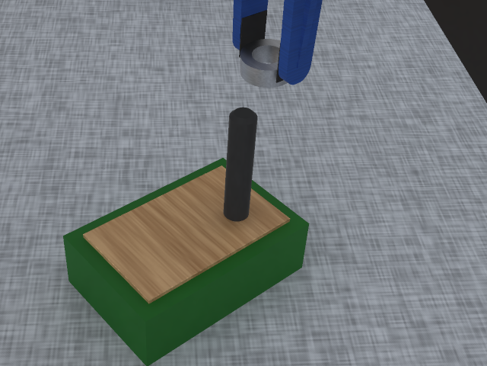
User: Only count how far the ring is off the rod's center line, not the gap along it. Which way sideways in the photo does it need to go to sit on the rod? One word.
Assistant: left

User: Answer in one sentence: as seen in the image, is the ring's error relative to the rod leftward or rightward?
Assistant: Its error is rightward.

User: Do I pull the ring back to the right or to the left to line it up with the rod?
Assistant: left

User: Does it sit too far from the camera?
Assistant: Yes.

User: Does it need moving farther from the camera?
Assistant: No.

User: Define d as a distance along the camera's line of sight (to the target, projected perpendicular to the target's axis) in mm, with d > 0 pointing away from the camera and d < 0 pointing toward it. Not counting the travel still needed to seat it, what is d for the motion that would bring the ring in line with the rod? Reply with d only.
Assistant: -13.2

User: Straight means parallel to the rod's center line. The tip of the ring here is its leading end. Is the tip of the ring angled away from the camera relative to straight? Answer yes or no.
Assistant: yes

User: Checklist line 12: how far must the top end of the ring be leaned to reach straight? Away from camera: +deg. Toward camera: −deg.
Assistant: 4°

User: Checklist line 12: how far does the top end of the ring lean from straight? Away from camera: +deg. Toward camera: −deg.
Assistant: -4°

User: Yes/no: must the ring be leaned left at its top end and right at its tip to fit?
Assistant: no
